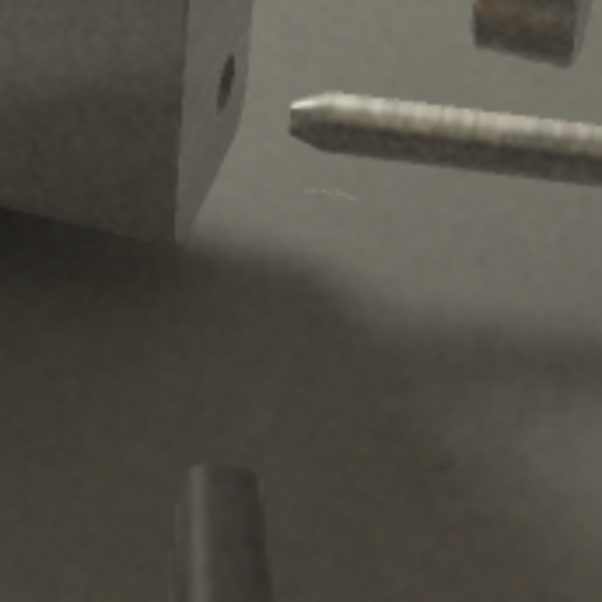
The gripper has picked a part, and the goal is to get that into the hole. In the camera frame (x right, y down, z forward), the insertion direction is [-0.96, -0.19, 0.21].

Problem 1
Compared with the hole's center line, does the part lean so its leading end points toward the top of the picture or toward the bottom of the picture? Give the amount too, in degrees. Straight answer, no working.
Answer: 5° down
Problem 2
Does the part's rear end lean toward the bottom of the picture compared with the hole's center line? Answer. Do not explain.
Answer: no
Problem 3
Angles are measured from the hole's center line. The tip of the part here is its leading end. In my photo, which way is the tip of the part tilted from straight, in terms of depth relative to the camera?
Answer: Toward the camera
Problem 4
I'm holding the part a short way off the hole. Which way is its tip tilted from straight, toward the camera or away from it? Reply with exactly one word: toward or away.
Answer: toward
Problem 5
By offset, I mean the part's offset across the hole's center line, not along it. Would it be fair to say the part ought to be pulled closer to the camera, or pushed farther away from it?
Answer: pulled
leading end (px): [290, 117]
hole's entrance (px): [225, 84]
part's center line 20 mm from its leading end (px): [468, 140]
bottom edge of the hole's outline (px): [219, 115]
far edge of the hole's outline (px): [231, 85]
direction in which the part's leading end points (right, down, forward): [-0.99, -0.12, 0.08]
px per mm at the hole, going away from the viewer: 1.8
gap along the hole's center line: 7.0 mm
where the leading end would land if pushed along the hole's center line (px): [230, 104]
